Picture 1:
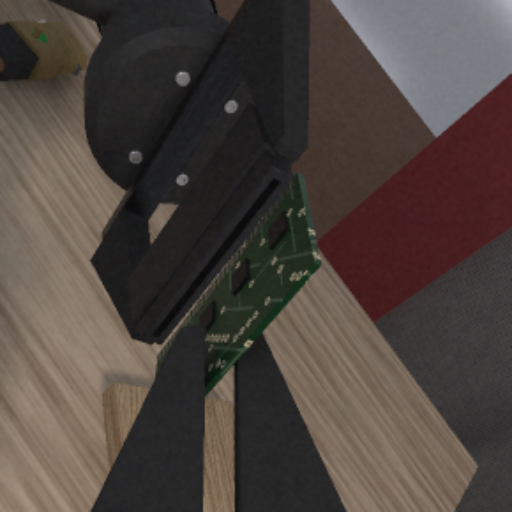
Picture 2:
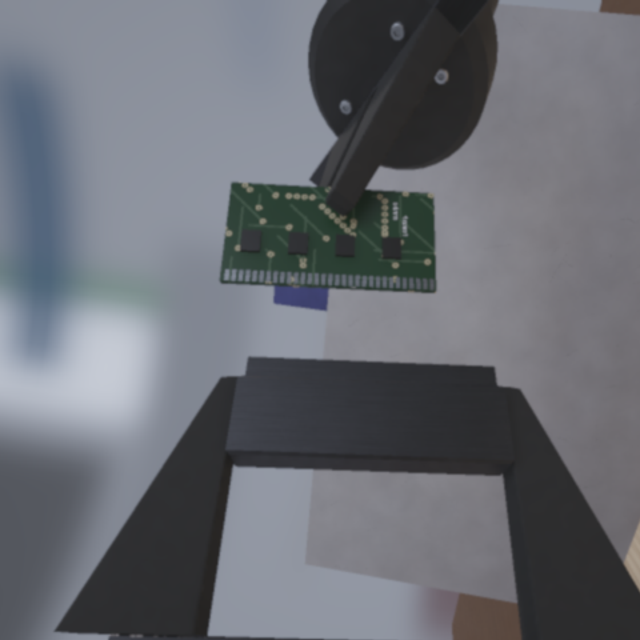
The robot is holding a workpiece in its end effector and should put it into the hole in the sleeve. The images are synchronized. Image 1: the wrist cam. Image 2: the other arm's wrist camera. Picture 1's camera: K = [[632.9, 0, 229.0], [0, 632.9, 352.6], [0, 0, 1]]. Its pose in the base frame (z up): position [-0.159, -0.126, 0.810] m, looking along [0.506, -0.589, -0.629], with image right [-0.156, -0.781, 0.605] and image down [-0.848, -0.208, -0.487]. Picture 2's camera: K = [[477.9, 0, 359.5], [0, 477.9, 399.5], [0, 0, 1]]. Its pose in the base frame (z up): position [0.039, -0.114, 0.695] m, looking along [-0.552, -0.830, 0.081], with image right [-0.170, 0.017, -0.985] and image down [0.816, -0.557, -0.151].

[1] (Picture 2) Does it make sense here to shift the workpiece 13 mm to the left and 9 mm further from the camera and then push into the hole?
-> No. That move goes the wrong way. Tilt the workpiece's back end 11.3° further from the camera, pivoting on its leading end. Shift the workpiece 13 mm to the right and 9 mm further from the camera. Then slide it straight in.

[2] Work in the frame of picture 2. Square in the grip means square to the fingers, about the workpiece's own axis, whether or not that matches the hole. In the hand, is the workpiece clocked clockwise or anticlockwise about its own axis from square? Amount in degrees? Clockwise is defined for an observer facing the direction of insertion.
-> Clockwise, 29.2°
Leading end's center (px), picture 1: [222, 274]
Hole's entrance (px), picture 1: [210, 266]
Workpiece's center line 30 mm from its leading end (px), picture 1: [222, 357]
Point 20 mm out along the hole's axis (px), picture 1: [221, 315]
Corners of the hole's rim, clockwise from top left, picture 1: [272, 179], [280, 183], [158, 337], [152, 335]
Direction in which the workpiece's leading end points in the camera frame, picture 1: [-0.01, -0.67, 0.74]
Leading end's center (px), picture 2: [329, 287]
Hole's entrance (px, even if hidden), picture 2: [371, 367]
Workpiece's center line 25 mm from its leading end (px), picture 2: [332, 215]
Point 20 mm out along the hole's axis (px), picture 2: [372, 312]
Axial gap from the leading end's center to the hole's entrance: 22 mm
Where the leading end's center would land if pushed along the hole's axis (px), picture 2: [324, 348]
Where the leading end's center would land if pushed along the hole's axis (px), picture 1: [209, 221]
